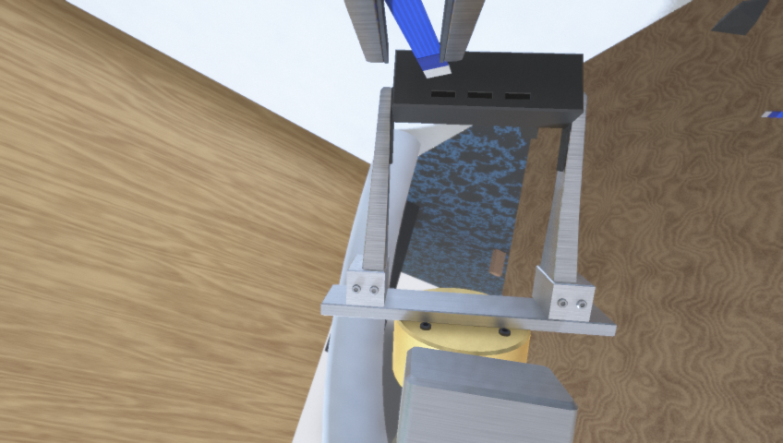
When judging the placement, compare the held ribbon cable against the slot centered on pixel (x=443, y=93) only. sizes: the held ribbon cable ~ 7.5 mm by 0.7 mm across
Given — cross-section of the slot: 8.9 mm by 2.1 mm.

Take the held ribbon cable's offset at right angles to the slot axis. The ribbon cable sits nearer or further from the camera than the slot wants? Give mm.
Nearer, 7.7 mm.
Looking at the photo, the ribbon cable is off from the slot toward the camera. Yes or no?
Yes
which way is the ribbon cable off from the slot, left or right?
left
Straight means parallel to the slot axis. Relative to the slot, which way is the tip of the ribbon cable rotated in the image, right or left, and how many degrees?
Right, 20 degrees
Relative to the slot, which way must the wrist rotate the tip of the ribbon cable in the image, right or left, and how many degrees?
Left, 20 degrees
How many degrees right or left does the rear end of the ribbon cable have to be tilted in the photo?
20° right.
